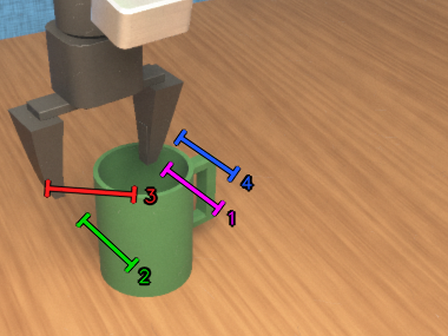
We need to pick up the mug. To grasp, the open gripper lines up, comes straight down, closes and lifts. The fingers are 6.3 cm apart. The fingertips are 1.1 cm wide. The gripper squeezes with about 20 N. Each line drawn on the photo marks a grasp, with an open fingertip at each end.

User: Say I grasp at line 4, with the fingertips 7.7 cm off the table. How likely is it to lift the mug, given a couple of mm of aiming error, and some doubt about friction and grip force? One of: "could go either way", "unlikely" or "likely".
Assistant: unlikely
